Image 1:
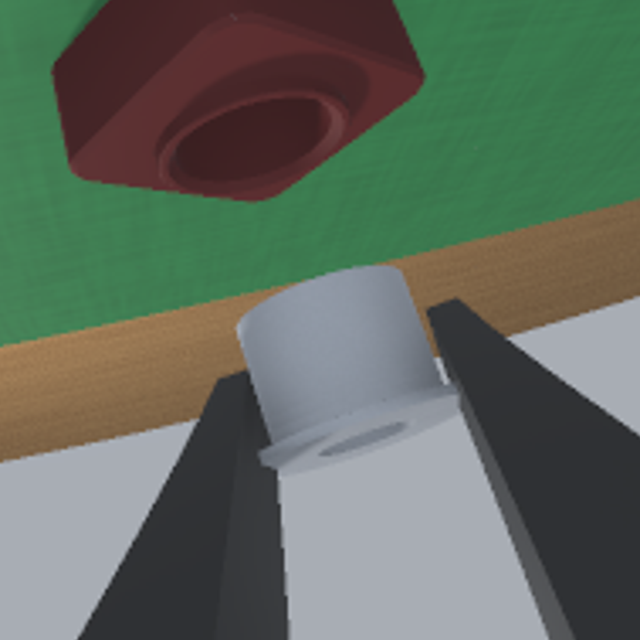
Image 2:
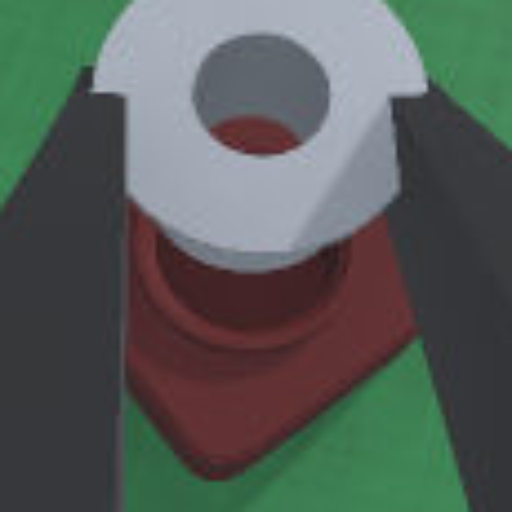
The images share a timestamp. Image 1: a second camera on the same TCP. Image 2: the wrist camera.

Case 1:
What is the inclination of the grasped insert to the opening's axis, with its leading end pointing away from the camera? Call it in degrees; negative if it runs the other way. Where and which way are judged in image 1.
0

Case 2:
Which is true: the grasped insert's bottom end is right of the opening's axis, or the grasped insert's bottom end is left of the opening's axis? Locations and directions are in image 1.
Right

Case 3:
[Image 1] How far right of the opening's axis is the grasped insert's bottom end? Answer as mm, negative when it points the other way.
3

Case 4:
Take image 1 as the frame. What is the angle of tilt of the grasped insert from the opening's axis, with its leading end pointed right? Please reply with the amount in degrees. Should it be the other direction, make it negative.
-2
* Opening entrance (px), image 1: [256, 149]
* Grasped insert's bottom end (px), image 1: [320, 305]
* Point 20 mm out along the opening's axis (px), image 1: [283, 235]
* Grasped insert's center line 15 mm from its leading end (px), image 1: [345, 378]
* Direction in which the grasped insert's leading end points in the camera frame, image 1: [-0.29, -0.86, 0.41]
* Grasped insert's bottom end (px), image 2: [250, 169]
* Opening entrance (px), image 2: [248, 241]
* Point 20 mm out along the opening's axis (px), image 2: [258, 202]
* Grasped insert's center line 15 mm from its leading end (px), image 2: [256, 130]
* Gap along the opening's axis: 36 mm
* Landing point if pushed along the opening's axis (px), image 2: [233, 244]
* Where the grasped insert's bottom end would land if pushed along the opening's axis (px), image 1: [269, 143]
